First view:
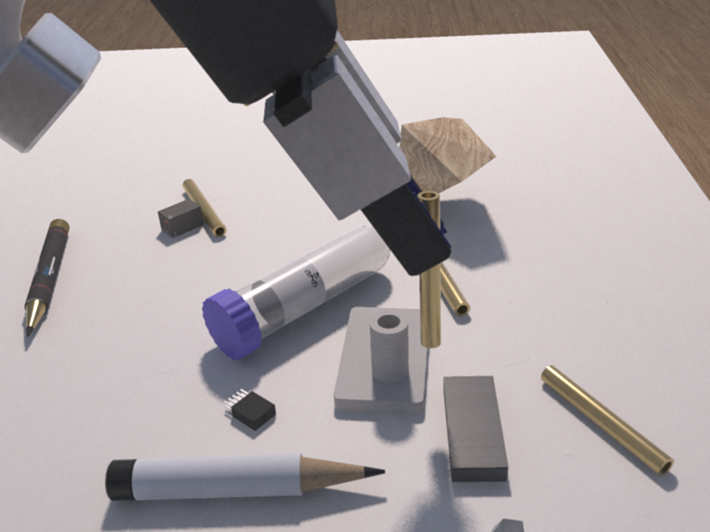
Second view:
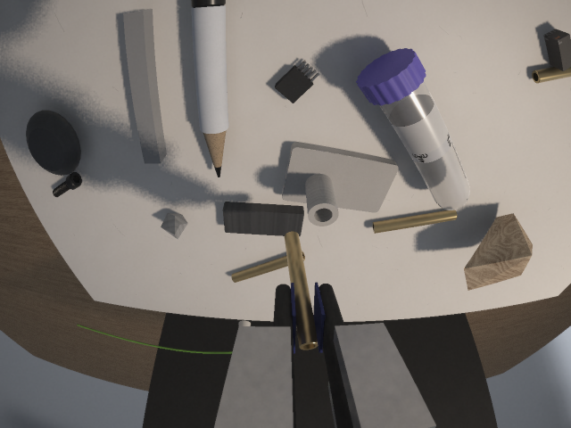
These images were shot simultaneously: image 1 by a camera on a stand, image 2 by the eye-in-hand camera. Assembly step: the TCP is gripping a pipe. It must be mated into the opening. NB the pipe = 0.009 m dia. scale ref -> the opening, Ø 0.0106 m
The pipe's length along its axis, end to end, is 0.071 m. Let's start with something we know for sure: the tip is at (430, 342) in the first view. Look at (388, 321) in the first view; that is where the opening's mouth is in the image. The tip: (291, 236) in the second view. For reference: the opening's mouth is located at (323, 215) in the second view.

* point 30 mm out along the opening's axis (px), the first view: (387, 267)
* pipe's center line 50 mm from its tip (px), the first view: (429, 241)
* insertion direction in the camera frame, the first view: [0.05, 0.83, 0.56]
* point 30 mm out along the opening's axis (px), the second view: (328, 256)
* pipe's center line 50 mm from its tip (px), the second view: (303, 308)
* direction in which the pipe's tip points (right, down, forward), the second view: [-0.10, -0.66, 0.74]
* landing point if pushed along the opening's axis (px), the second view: (291, 235)
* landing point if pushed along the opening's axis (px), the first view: (430, 343)
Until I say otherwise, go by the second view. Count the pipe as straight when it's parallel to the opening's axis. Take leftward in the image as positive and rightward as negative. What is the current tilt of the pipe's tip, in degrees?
6°
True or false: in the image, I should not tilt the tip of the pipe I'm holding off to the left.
True
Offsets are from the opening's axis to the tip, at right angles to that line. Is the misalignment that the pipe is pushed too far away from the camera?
Yes
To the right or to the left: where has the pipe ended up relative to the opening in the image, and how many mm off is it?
To the left, 20 mm
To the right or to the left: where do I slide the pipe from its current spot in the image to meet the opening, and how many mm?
To the right, 20 mm
